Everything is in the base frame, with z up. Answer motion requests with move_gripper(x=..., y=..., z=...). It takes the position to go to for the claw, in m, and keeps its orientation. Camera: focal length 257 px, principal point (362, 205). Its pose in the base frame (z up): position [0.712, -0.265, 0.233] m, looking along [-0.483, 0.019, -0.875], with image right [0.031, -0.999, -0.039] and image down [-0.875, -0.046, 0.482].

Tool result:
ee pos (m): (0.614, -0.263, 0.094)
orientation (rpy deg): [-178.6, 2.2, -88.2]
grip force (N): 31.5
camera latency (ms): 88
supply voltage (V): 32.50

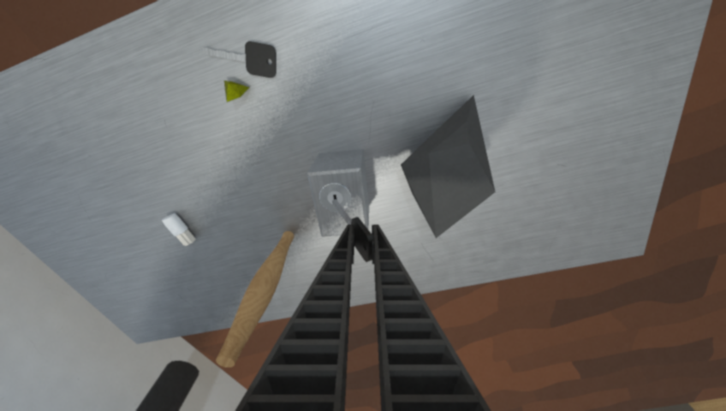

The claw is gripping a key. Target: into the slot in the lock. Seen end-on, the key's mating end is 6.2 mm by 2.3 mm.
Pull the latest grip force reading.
31.5 N
